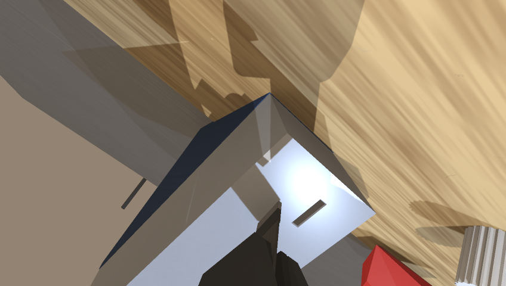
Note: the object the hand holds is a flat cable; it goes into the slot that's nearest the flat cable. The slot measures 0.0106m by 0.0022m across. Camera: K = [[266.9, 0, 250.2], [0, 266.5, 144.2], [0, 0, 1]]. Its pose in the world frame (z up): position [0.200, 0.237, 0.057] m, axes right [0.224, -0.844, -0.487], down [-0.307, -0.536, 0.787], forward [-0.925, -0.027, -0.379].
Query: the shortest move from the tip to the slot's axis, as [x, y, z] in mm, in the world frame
[1.4, -10.1, -5.2]

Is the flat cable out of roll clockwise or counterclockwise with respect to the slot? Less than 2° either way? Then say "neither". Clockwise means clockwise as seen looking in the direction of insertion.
counterclockwise

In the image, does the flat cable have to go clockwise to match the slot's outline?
Yes.

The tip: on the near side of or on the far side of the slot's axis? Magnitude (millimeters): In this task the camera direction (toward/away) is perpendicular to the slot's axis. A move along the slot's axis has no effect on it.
4.2 mm to the near side

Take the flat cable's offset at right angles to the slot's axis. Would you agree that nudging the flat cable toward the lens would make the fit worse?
Yes

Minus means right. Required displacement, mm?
-10.7 mm

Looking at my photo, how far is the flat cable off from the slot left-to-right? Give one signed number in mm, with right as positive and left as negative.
-10.7 mm

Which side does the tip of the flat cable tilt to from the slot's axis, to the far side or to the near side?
far side

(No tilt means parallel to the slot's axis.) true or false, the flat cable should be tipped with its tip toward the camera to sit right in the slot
true

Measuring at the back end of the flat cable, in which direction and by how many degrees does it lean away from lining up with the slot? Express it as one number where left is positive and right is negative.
+8°

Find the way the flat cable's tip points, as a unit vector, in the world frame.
[-0.77, -0.01, -0.64]

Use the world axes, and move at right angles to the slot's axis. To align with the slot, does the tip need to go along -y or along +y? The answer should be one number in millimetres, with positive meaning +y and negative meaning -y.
-10.1

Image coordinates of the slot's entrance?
(308, 213)

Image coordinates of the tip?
(269, 213)

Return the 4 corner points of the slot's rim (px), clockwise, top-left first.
(292, 222), (320, 200), (325, 204), (297, 226)

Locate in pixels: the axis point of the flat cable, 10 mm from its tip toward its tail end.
(266, 234)

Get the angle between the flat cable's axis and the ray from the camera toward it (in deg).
30

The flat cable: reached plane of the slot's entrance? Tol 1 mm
yes

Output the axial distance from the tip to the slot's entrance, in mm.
0.7

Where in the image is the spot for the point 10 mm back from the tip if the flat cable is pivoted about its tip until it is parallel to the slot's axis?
(274, 239)

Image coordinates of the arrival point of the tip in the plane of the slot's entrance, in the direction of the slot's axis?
(269, 211)

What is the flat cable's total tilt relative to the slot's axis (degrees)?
15
